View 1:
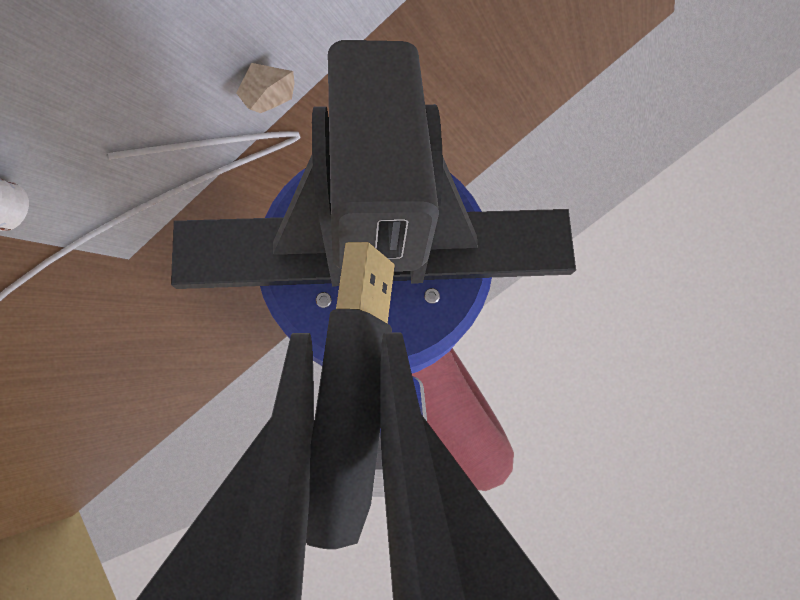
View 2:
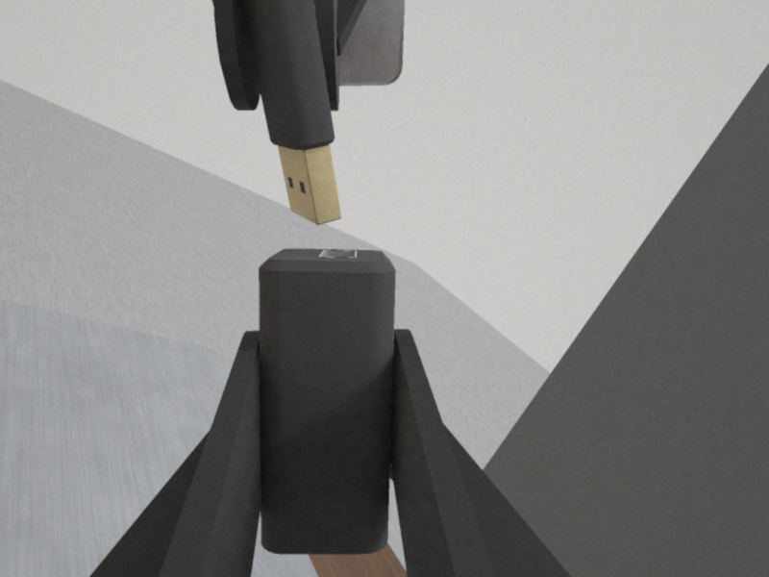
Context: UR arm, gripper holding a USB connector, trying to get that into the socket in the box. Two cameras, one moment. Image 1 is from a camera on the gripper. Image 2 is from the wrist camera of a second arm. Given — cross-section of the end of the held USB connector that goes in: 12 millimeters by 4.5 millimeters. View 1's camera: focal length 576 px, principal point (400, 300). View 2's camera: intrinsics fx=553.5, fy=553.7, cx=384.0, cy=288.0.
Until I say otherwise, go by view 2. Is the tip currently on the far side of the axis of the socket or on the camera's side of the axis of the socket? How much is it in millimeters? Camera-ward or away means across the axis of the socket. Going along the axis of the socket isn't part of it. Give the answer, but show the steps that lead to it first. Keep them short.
View 2: tip at (315, 215), socket at (339, 253)
View 1: tip at (371, 253), socket at (390, 240)
Let g be the gap along the axis, d the offset away from view 2's camera, and s the offset to the right in view 2
s ≈ -3.9 mm
In view 2 it looks 6.4 mm out along the axis: 1.0 g + 0.09 d = 6.4
In view 1 it looks 2.1 mm out along the axis: 0.83 g - 0.56 d + 0.03 s = 2.1
Solving: g = 6.0 mm, d = 4.9 mm
Answer: Far side, 4.9 mm
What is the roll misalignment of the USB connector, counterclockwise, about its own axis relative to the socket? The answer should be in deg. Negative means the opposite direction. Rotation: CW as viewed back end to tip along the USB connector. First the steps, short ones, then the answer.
Across its tip, its midline runs from (303, 218) to (327, 211)
Matched to the socket, that would run from (302, 217) to (328, 213)
So it's rolled about 26° counterclockwise
Answer: +26
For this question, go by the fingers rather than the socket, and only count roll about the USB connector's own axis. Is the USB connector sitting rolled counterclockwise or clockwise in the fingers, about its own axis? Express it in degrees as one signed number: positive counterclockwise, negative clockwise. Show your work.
Across its tip, its midline runs from (303, 218) to (327, 211)
Square in the fingers, that would run from (302, 217) to (328, 213)
So it's rolled about 27° counterclockwise
Answer: +27
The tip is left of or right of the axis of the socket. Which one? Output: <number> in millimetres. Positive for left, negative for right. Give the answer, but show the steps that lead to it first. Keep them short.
Tip at (315, 215), socket at (339, 253)
Gap along the axis ≈ 6.0 mm
Pushed straight in, it lands at (315, 250)
Its miss has a component of 23.9 px left
Scale that way ≈ 6.08 px/mm
Offset = 23.9 / 6.08 = 3.9 mm
Answer: +3.9
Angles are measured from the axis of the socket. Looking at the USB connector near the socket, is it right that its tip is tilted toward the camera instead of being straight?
No
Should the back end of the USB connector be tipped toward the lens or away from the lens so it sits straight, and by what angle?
Away from the lens, 15°
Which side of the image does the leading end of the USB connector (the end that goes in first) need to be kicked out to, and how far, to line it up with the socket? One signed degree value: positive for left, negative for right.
10°
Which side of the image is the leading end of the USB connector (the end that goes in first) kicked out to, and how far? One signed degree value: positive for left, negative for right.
-10°
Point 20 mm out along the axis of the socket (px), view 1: (398, 335)
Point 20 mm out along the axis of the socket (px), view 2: (340, 125)
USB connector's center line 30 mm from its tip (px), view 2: (279, 17)
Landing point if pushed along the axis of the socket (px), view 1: (369, 225)
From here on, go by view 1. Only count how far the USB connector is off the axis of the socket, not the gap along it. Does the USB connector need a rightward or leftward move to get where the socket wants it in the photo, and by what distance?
Rightward, 3.8 mm
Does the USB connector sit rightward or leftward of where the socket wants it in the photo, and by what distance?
Leftward, 3.8 mm
